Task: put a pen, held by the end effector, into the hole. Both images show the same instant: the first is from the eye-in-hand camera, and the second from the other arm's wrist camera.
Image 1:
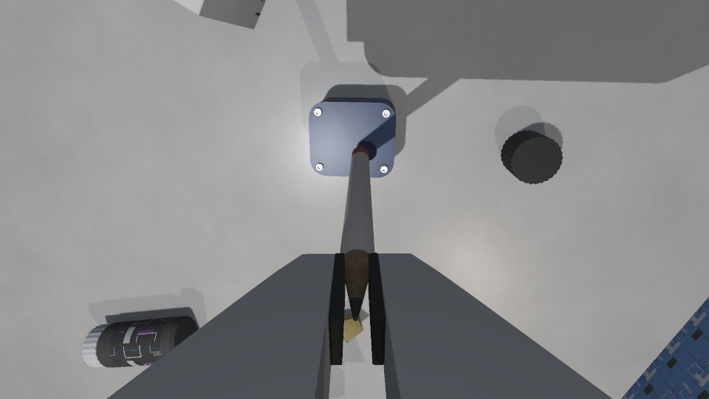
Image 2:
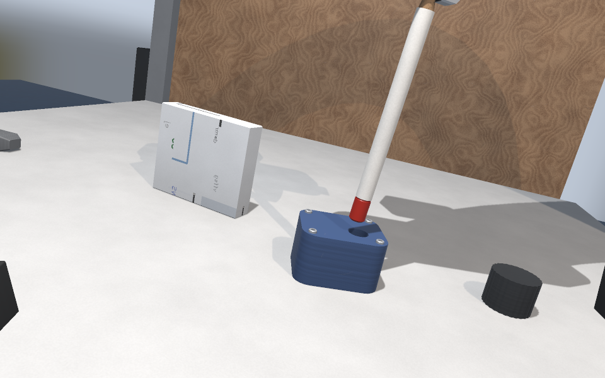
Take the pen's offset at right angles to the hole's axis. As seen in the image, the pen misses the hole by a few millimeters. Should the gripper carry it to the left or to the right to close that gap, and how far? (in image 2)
To the right, 3 mm

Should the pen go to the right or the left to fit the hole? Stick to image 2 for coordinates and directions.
It should go to the right.

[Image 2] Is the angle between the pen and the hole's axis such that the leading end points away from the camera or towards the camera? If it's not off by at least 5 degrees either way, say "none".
none

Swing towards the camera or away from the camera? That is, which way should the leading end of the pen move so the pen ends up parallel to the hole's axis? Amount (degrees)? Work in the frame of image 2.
away, 1.0 degrees
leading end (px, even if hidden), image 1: (360, 154)
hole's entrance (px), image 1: (366, 151)
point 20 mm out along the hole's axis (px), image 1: (364, 159)
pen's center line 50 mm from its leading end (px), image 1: (359, 183)
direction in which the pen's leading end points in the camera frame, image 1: [0.02, -0.36, 0.93]
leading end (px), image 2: (356, 220)
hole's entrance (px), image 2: (358, 232)
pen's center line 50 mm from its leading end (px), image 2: (385, 133)
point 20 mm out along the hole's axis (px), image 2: (366, 199)
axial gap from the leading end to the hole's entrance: 7 mm
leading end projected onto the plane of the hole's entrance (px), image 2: (353, 232)
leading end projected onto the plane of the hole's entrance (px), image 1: (361, 151)

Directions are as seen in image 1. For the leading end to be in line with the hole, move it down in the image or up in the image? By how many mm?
0 mm

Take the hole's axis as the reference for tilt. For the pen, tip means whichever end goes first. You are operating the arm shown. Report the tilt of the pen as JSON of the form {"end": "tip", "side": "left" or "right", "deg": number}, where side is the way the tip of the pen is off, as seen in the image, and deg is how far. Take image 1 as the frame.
{"end": "tip", "side": "left", "deg": 4.4}

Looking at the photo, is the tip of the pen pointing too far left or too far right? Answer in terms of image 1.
It's pointing too far left.
